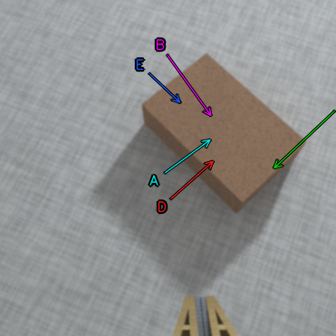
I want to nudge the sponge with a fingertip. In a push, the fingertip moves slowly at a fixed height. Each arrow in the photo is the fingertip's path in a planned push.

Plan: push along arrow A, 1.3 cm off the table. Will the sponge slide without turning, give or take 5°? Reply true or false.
true
